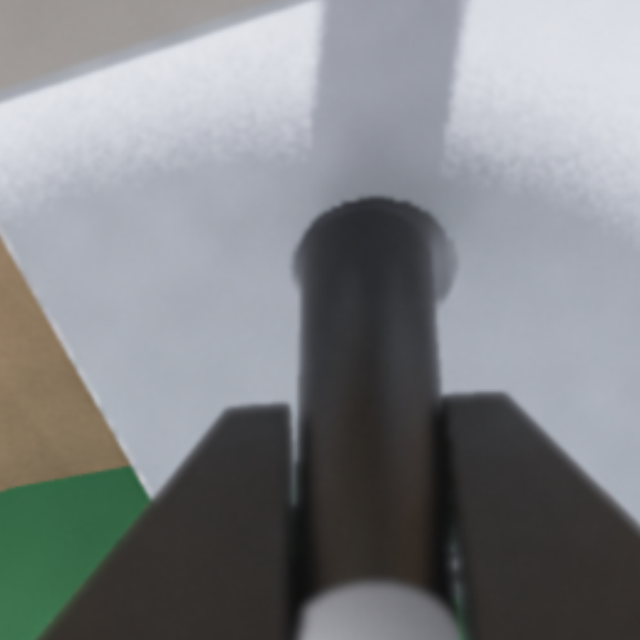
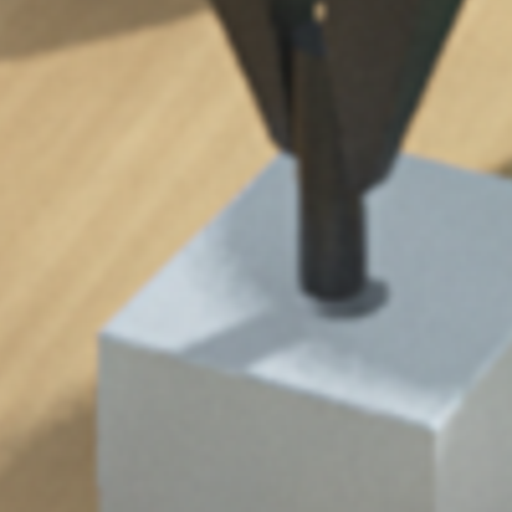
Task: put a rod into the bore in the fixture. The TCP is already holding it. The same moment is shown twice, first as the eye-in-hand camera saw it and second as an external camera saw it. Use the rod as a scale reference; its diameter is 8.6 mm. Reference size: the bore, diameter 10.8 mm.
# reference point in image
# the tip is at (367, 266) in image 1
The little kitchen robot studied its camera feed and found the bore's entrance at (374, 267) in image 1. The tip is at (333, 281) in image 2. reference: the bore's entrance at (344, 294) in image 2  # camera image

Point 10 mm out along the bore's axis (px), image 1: (380, 358)
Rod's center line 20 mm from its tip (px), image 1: (371, 455)
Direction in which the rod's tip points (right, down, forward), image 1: [-0.01, -0.66, 0.75]
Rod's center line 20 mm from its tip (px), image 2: (330, 145)
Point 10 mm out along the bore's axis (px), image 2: (344, 225)
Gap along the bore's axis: 3.4 mm
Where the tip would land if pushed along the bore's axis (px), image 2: (333, 304)
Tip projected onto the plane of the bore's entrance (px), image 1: (365, 236)
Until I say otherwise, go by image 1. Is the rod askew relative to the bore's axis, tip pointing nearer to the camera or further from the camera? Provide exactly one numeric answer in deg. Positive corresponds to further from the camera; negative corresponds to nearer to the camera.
+3
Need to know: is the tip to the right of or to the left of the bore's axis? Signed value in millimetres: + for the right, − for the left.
-0.5
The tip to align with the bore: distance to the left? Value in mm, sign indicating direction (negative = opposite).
-0.5
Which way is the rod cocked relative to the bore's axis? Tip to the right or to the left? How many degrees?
1° right
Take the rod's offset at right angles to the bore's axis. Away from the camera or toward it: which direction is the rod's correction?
Away from the camera.
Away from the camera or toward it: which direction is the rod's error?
Toward the camera.
